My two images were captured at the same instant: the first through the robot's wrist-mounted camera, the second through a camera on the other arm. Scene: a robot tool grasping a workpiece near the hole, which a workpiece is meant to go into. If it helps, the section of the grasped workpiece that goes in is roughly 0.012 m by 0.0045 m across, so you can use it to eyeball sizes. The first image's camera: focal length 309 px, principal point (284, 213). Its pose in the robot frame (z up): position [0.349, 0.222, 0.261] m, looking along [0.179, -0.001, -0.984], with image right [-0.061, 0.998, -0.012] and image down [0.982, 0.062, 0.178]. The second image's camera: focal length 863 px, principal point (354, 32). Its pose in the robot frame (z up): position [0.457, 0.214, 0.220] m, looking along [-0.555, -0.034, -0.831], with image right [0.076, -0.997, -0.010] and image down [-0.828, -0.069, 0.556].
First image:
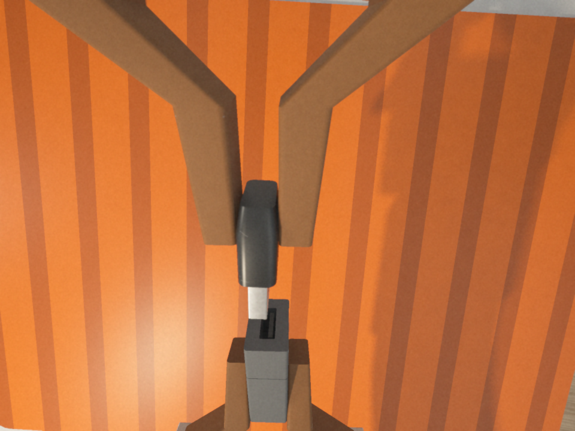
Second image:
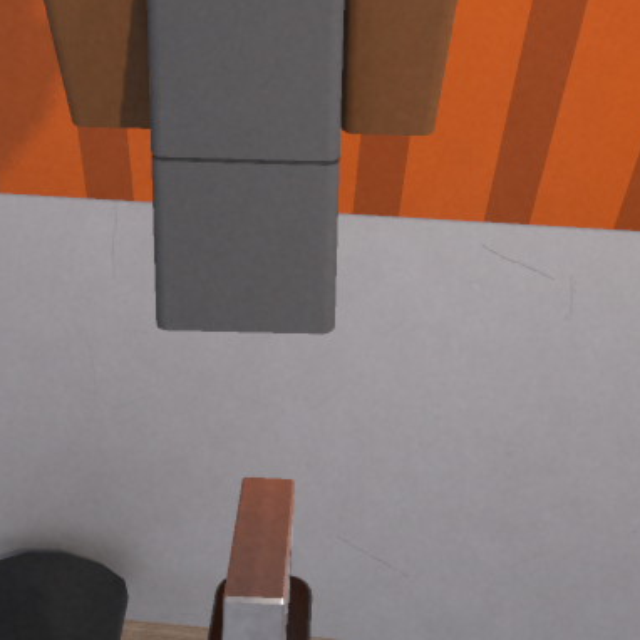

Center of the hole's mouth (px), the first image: (268, 322)
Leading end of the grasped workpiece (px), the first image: (259, 301)
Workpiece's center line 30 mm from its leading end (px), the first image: (260, 198)
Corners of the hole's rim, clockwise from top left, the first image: (262, 307), (276, 308), (274, 339), (259, 338)
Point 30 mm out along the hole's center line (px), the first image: (266, 244)
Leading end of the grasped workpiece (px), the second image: (262, 532)
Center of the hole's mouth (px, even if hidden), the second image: (258, 260)
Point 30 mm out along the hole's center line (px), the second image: (257, 555)
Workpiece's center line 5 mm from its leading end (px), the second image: (260, 584)
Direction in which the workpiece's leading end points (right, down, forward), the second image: [0.06, -0.97, -0.24]
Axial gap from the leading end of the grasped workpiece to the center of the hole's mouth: 18 mm
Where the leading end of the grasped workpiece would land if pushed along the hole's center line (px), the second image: (263, 323)
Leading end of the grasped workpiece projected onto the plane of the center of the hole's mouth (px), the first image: (261, 347)

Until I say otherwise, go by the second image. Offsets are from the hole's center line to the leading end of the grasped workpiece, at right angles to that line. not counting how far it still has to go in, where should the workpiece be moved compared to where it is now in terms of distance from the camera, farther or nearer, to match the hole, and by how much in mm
farther, 9 mm

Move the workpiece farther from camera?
Yes

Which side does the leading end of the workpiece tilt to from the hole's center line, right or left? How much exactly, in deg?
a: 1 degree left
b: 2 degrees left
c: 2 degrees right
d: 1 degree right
c

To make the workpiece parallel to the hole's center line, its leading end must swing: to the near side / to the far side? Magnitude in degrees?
0 degrees

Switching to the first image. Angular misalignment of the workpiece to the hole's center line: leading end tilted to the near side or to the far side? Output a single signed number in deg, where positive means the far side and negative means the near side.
0
